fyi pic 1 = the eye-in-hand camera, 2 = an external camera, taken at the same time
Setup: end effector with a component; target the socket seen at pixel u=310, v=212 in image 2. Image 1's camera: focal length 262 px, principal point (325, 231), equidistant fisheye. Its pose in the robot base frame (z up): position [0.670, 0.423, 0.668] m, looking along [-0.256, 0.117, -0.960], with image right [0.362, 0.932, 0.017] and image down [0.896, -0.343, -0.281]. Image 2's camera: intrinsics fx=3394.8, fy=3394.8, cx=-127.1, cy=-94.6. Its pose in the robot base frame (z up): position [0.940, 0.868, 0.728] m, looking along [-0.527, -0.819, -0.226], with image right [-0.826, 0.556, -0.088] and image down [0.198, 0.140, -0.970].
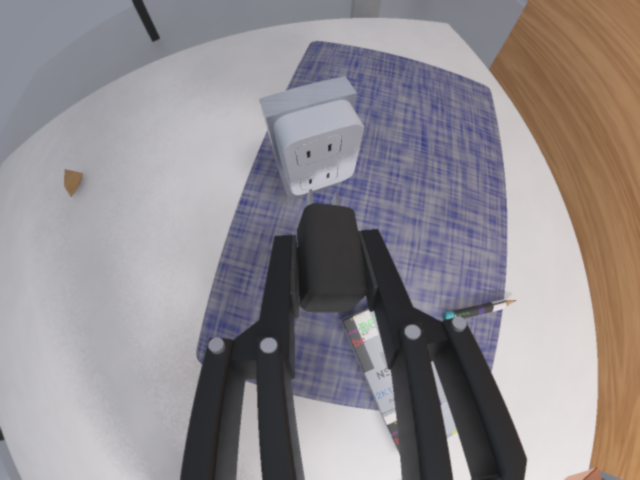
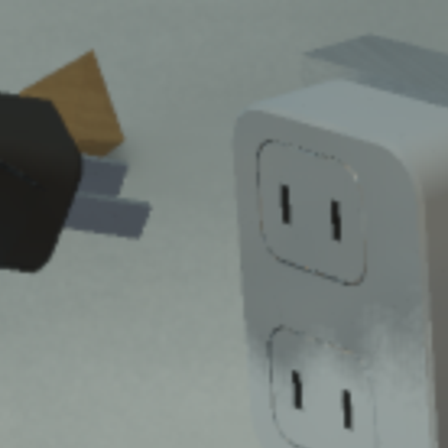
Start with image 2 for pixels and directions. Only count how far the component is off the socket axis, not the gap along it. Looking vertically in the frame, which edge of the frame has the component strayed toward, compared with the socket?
The top edge
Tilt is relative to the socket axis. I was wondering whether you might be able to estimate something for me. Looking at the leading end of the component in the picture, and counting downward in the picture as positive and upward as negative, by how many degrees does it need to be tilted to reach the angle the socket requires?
-24°
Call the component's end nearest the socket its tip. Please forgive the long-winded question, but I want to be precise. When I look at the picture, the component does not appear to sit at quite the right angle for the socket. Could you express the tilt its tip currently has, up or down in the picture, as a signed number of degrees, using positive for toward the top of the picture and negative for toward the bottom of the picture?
-24°
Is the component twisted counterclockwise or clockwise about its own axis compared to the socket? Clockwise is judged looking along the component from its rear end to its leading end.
Clockwise
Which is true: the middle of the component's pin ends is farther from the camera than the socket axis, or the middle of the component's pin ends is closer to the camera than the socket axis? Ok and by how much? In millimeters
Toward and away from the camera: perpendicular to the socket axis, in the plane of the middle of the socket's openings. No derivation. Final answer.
Farther, 5.8 mm
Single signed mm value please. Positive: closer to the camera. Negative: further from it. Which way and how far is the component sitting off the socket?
-5.8
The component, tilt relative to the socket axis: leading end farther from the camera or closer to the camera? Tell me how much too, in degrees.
Closer, 8°
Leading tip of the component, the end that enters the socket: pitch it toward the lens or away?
Away
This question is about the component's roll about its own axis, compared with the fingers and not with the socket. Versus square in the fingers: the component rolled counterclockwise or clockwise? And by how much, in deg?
Clockwise, 16°
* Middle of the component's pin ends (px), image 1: (322, 194)
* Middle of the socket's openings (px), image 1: (319, 150)
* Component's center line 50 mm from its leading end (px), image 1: (332, 292)
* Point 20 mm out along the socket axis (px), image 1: (332, 180)
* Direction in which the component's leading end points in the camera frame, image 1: [-0.08, -0.82, 0.57]
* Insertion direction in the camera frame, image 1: [-0.36, -0.90, 0.26]
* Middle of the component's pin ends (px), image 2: (134, 200)
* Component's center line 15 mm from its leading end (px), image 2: (51, 187)
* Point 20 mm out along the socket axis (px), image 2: (217, 242)
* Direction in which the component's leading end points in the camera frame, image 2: [0.93, 0.17, 0.33]
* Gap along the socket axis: 29.2 mm
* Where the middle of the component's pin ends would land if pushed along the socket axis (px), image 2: (270, 158)
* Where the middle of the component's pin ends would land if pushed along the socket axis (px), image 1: (302, 148)
